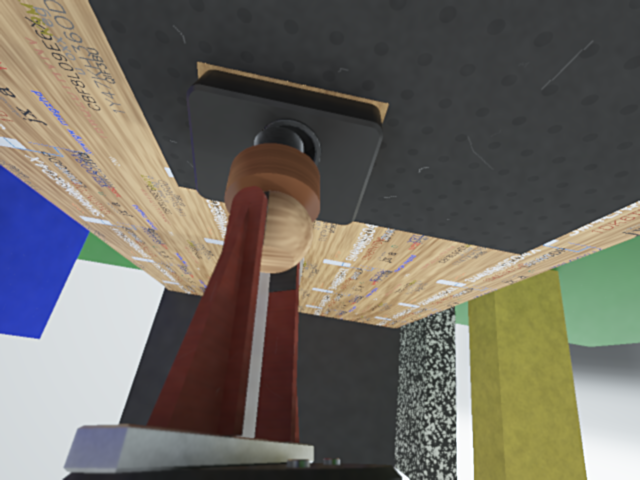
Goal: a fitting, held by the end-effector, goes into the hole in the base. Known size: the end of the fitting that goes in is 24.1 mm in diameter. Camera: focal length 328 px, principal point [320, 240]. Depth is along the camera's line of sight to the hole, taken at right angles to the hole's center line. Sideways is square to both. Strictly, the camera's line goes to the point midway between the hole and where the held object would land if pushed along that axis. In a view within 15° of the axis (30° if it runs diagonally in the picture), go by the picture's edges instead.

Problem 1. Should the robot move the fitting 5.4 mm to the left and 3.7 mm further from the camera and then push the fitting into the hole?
No. That move goes the wrong way. Swing the fitting's rear end 8.5° to the left and 10.2° nearer to the camera, pivoting on its leading end. Move the fitting 5.4 mm to the right and 3.7 mm further from the camera. Then guide it straight in.

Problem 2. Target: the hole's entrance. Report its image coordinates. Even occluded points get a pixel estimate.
[288, 151]

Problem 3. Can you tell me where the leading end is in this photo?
[279, 146]

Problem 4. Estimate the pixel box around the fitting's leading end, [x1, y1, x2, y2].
[255, 126, 302, 163]

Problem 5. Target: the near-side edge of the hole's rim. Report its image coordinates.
[296, 128]

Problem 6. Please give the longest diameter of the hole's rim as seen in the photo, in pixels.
53

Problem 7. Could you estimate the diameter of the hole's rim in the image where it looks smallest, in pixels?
46

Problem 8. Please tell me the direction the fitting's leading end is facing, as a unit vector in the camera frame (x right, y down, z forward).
[0.00, -0.83, 0.55]

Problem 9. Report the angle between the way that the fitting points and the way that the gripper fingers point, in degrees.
0.0

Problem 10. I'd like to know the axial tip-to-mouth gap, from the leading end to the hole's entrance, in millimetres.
4.8

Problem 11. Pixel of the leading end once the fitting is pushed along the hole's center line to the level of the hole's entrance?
[280, 141]
